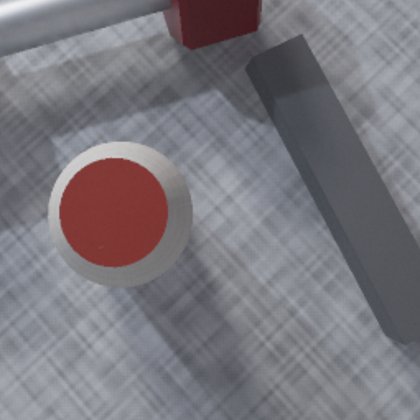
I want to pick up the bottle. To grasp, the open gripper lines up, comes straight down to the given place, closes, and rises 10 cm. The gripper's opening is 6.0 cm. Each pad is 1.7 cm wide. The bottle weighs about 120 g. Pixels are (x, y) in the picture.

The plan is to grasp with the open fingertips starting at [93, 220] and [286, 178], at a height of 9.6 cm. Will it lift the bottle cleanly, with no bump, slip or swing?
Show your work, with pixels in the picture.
Way in: a finger hits the bottle at [59, 206].
Answer: No
